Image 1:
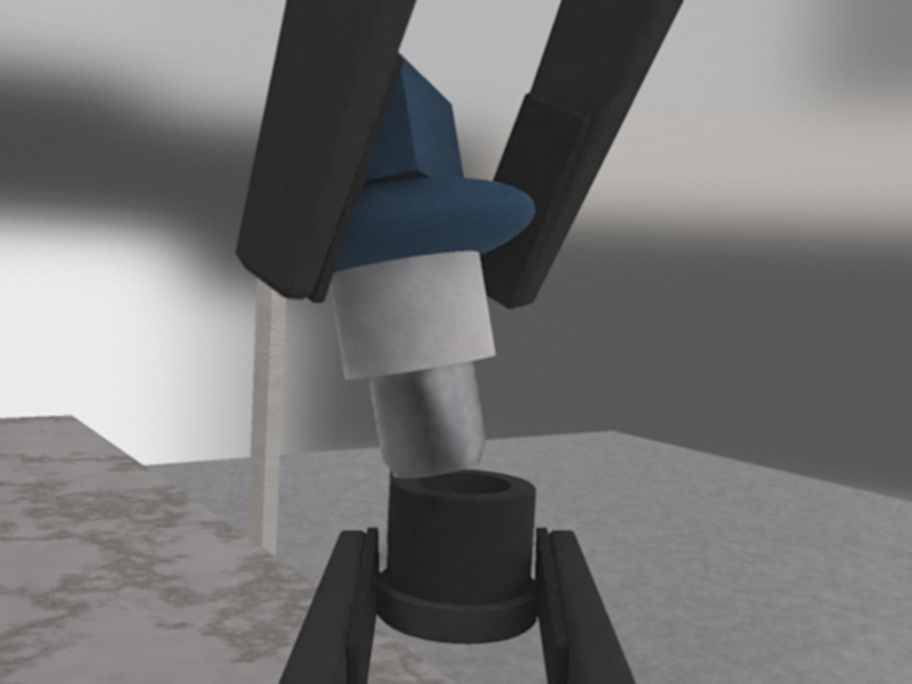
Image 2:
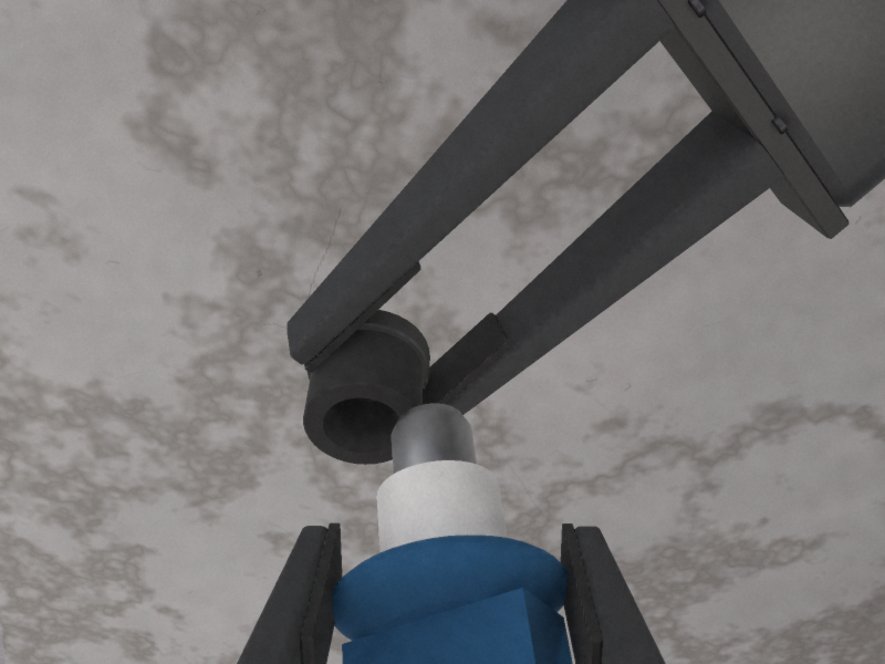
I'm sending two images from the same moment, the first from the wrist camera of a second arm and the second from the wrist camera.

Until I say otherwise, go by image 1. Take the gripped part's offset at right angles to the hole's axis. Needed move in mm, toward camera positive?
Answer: -16 mm

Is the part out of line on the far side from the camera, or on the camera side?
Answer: On the camera side, 16 mm.

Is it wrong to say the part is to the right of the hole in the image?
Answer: Yes

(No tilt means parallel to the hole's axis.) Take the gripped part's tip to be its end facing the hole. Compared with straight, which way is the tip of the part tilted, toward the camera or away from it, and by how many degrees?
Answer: Toward the camera, 3°

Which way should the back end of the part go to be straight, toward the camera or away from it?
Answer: Toward the camera, by 3°.

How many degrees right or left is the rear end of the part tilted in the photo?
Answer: 12° left.
